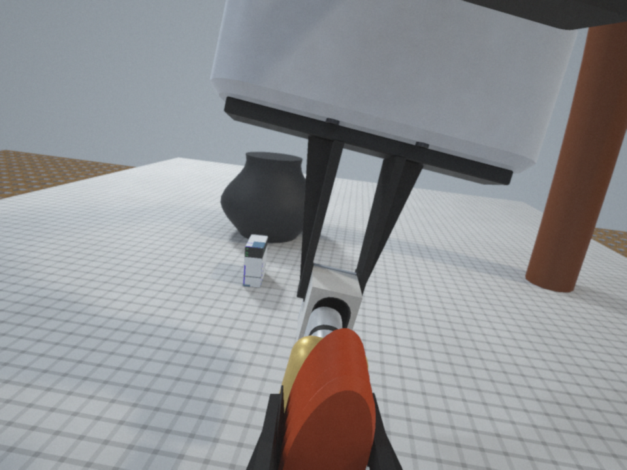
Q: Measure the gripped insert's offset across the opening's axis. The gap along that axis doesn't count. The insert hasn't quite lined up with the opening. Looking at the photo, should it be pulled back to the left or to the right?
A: It should be pulled back to the right.
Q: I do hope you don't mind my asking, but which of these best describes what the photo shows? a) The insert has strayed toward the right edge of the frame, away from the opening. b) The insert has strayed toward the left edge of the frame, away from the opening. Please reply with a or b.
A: b
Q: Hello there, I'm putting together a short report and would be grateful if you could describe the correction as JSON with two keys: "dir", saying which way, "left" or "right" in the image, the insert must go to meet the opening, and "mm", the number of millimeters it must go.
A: {"dir": "right", "mm": 2.4}
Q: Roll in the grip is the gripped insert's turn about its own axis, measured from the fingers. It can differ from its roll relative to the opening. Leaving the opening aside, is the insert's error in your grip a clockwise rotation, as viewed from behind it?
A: Yes
